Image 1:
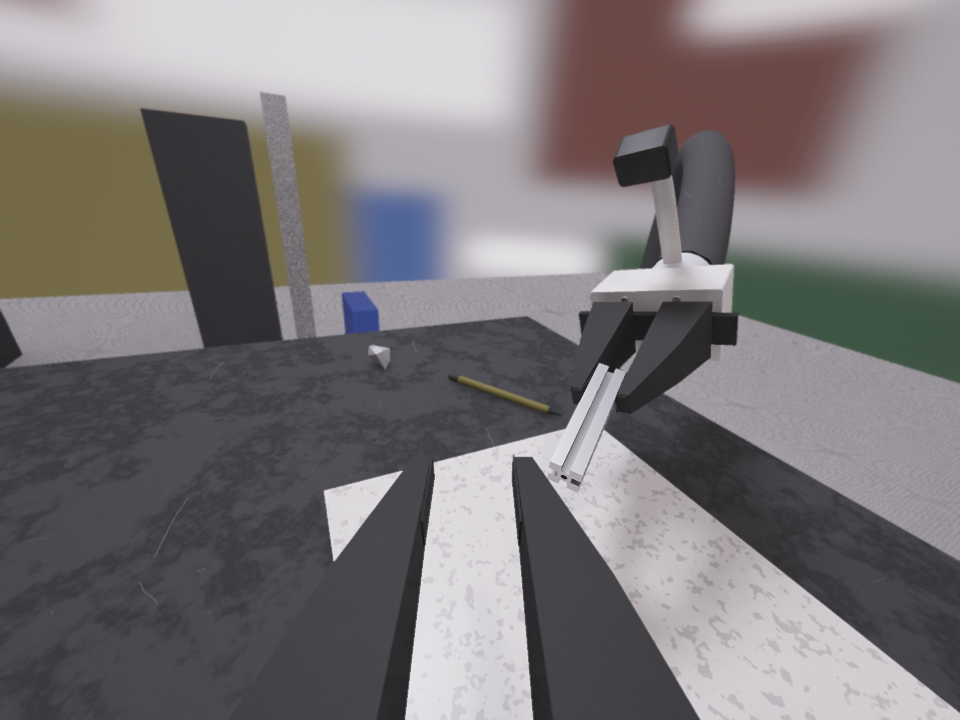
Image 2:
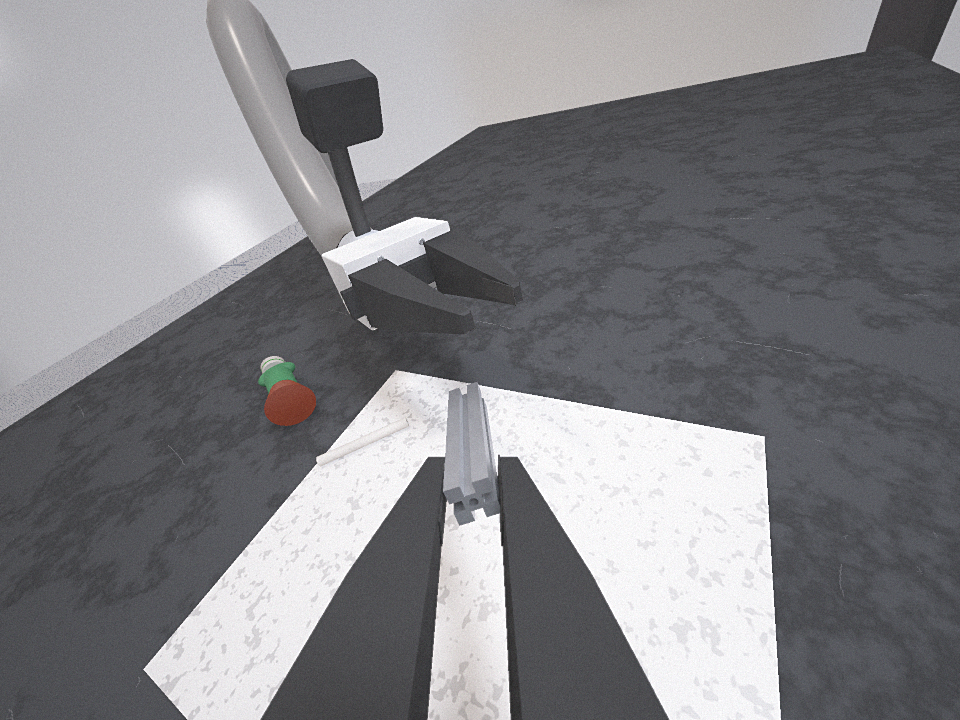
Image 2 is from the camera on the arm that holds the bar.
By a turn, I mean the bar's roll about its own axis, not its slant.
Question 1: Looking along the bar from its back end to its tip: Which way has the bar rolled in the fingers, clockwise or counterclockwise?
Counterclockwise
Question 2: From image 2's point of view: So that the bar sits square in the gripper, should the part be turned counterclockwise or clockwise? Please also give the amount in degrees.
19 degrees clockwise
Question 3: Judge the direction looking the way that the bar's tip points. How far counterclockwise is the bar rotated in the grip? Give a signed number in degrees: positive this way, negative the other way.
19
